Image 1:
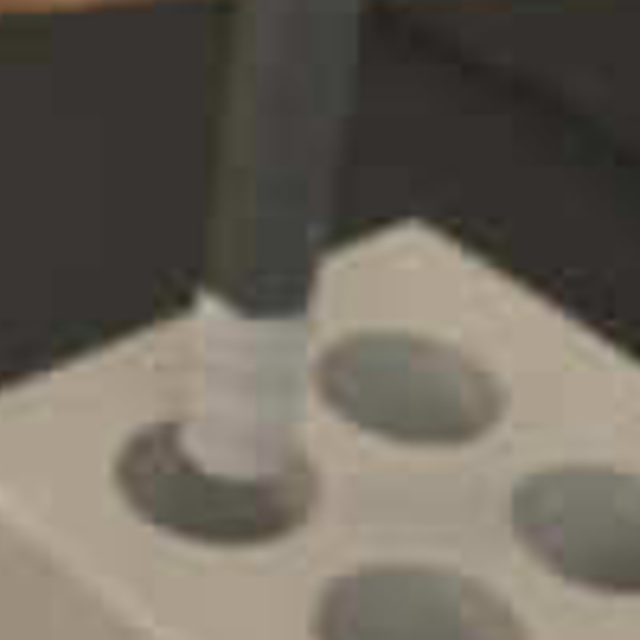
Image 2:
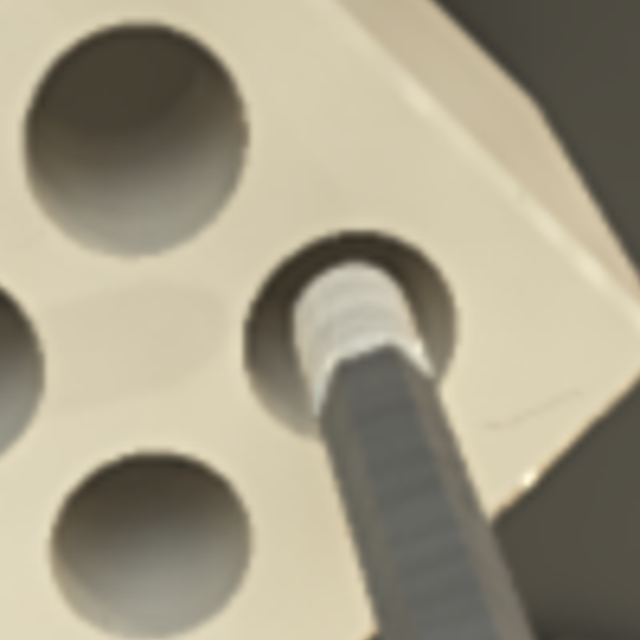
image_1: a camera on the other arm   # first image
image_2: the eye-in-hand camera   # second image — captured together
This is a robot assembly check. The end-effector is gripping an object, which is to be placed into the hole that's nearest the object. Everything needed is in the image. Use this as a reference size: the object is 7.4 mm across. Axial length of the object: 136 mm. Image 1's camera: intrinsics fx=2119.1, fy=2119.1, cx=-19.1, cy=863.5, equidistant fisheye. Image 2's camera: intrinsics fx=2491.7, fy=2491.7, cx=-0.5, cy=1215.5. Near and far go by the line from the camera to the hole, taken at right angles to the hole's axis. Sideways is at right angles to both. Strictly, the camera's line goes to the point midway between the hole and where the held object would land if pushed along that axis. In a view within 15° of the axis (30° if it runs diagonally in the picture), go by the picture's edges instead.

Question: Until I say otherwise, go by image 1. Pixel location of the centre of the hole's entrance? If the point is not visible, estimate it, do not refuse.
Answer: (218, 478)
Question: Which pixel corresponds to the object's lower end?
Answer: (235, 456)
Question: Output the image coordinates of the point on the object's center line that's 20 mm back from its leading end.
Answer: (272, 204)
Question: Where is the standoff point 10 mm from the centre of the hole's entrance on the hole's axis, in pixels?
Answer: (234, 362)
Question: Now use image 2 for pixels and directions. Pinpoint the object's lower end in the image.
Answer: (348, 316)
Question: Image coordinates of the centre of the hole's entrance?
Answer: (349, 339)
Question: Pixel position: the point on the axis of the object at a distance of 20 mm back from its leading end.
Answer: (389, 443)
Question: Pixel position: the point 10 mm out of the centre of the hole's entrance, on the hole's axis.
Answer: (369, 398)
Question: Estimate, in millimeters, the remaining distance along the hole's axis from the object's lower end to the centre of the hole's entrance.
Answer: 5 mm
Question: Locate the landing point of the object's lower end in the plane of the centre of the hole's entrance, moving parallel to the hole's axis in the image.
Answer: (339, 290)
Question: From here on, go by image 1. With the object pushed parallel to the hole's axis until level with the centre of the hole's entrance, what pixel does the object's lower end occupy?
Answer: (227, 509)
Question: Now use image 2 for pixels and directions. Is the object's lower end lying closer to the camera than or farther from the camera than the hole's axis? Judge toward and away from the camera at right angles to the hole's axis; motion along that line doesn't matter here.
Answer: closer
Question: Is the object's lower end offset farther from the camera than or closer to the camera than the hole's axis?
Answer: closer
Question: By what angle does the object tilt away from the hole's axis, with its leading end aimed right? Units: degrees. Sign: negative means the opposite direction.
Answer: +0.3
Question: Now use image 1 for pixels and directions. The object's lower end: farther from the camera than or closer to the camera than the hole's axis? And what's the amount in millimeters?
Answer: 3 mm closer
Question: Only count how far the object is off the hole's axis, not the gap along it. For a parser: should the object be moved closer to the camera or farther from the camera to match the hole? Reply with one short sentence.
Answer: It should be moved farther from the camera.
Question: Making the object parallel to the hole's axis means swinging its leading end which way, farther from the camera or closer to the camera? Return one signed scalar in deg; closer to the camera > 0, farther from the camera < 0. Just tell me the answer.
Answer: 0.0
